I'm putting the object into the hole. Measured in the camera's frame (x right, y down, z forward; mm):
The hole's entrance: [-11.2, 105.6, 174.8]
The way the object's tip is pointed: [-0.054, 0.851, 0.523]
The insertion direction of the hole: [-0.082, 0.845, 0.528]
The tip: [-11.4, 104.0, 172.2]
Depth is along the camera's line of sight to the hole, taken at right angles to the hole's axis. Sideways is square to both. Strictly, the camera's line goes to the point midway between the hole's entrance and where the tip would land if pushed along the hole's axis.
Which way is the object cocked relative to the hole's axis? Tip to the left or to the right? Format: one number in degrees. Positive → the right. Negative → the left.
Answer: 2

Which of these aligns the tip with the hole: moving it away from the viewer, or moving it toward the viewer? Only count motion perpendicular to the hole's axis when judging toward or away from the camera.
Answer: away

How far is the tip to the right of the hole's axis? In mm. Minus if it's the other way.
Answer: -0.3

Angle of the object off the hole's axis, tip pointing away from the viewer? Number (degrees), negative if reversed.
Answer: 0
